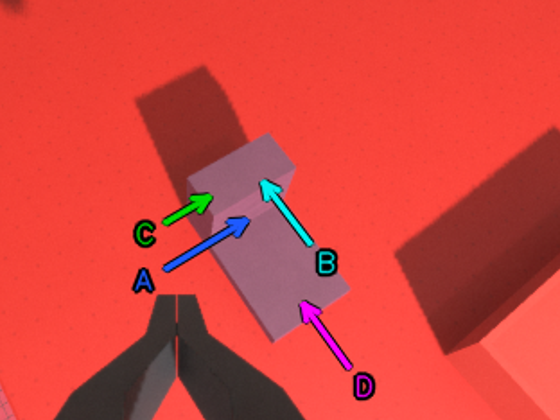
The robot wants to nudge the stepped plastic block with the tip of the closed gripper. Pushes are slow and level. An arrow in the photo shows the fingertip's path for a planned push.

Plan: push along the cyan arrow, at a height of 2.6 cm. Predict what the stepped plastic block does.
It slides, and turns counterclockwise by about 20° (seen from above).

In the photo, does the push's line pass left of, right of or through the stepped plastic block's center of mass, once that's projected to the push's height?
Right of it

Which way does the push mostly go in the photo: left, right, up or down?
up

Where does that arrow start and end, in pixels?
From (310, 243) to (264, 183)
